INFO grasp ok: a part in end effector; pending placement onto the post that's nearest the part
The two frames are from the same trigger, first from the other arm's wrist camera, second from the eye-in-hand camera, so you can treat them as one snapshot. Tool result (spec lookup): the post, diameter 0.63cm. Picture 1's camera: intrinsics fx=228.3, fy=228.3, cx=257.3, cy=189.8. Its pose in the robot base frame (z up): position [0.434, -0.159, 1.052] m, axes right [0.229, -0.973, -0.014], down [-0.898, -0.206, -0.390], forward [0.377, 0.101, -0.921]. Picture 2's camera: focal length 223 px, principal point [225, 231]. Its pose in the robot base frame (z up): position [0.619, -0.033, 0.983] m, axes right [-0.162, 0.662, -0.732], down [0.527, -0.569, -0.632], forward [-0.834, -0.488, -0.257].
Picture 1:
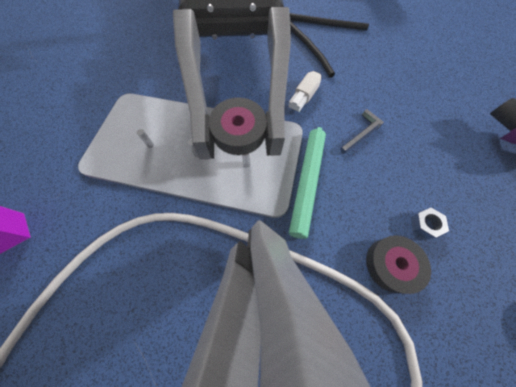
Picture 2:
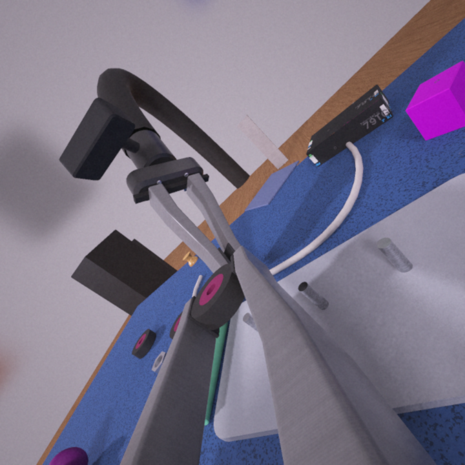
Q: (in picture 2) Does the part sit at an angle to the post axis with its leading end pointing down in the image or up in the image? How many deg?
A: 0 degrees
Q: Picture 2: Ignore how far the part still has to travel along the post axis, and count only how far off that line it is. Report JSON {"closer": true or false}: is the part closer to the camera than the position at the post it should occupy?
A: {"closer": true}
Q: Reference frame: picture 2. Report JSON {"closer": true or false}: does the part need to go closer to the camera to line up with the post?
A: {"closer": false}
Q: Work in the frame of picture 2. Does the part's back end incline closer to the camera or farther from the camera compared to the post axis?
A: Farther
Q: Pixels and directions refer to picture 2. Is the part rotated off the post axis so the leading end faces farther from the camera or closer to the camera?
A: Closer
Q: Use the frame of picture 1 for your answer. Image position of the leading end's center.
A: [239, 132]
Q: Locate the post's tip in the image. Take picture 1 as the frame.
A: [245, 152]
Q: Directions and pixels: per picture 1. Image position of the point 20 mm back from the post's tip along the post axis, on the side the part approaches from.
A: [243, 136]
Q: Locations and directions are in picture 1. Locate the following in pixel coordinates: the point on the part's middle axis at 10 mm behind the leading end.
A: [238, 123]
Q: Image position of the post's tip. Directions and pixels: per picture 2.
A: [246, 317]
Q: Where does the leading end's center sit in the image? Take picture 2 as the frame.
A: [227, 301]
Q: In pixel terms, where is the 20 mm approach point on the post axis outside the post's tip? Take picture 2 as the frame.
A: [223, 300]
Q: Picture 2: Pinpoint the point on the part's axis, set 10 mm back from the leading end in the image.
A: [215, 291]
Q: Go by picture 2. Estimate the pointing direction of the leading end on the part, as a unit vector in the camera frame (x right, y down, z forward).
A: [0.75, 0.63, 0.20]
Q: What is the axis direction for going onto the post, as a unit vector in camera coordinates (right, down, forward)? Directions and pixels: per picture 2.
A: [0.73, 0.63, 0.26]
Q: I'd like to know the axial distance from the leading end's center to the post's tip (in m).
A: 0.0198 m
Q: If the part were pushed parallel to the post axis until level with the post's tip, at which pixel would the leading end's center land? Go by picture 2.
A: [250, 318]
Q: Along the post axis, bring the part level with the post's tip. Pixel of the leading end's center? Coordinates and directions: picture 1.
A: [241, 148]
